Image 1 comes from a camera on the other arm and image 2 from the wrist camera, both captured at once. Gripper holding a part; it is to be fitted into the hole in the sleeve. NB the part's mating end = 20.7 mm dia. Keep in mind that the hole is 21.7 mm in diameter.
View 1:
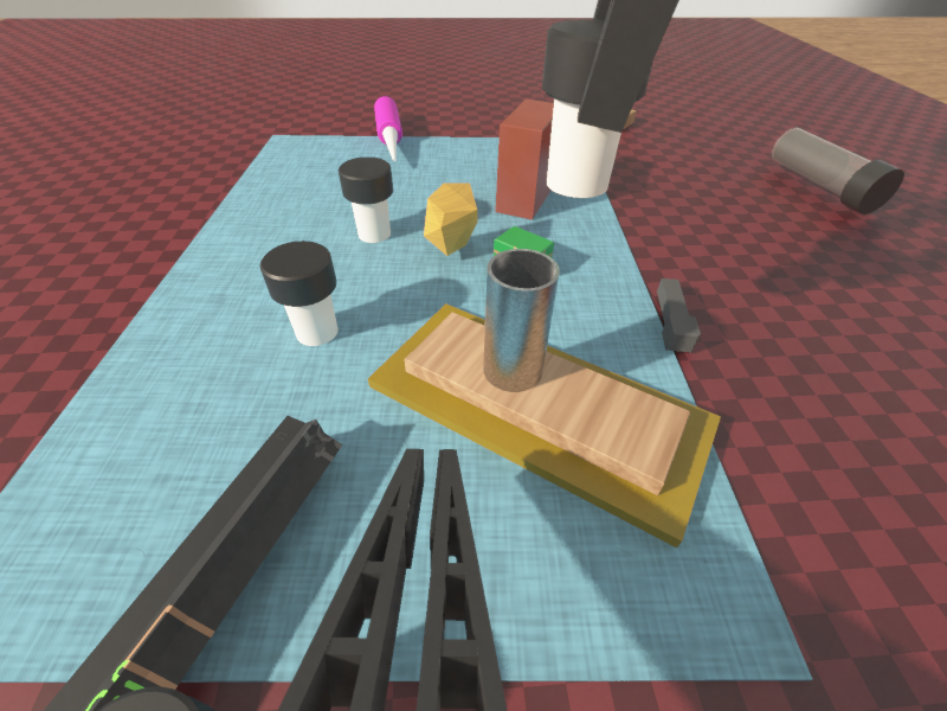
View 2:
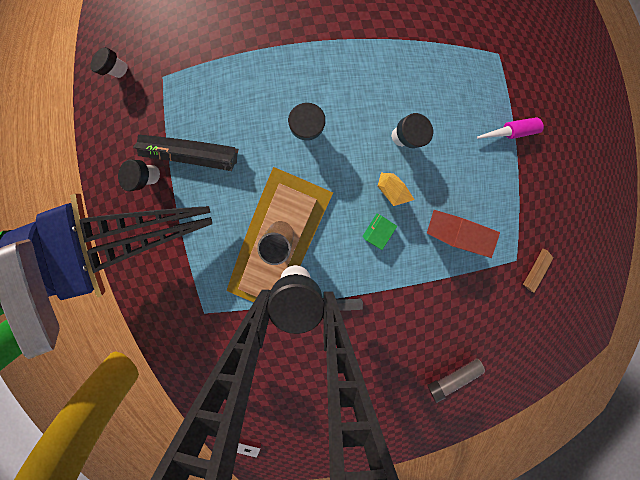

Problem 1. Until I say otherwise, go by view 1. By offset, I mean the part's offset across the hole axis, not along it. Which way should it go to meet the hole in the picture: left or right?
Left

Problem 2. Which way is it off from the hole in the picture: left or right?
Right

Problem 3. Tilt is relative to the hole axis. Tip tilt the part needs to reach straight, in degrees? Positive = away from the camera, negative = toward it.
+2°

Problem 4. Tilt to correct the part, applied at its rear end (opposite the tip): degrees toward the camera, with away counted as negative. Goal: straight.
2°

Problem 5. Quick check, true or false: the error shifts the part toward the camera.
False

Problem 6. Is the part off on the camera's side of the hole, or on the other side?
the other side
